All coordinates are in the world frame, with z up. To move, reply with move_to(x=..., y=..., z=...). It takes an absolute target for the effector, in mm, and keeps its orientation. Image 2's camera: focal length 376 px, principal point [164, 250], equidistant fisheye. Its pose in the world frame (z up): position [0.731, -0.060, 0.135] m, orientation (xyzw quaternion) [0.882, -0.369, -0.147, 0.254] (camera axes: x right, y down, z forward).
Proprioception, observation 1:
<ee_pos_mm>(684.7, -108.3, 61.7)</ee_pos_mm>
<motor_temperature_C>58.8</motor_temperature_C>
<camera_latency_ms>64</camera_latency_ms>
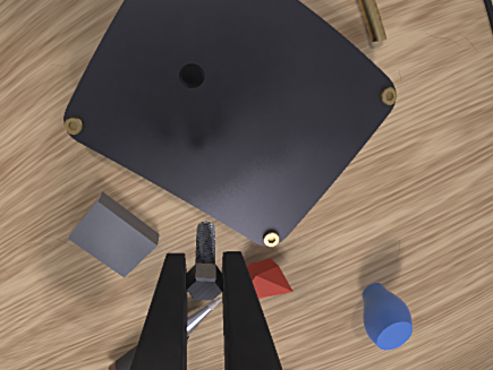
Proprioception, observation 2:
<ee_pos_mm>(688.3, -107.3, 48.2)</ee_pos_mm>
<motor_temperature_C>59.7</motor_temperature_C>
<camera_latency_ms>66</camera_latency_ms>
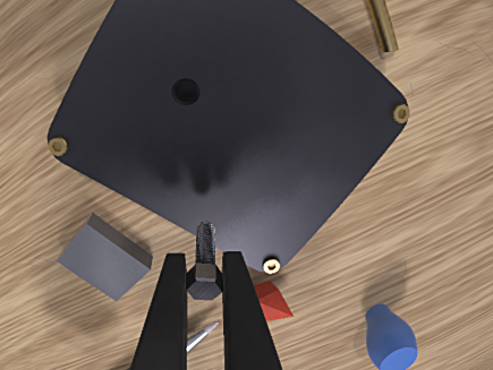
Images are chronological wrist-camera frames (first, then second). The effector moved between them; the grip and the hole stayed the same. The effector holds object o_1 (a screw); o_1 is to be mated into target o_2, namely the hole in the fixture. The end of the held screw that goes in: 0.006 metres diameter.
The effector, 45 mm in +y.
move_to(x=688.3, y=-62.3, z=48.2)

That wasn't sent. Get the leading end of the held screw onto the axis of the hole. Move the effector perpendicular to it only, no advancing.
move_to(x=712.6, y=-73.9, z=48.2)
